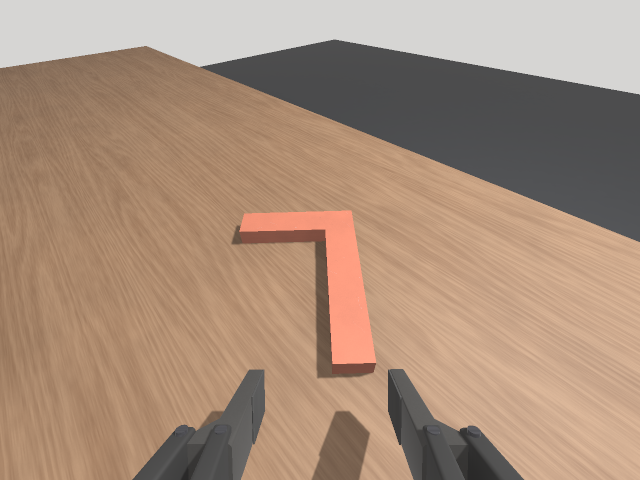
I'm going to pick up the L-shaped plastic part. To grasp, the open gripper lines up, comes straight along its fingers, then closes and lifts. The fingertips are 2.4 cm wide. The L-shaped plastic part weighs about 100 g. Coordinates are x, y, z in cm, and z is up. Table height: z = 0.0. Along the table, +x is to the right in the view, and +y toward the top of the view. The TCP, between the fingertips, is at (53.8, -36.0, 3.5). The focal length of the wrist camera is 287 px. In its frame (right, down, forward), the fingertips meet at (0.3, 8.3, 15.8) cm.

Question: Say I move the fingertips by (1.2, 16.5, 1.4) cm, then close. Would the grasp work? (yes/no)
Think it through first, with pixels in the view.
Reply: Open fingertips: (299, 195) and (372, 194)
Their height above the table: 4.9 cm
Way in: clear.
Between the pads: nothing. They close 3.1 cm to the side of it.
Answer: no
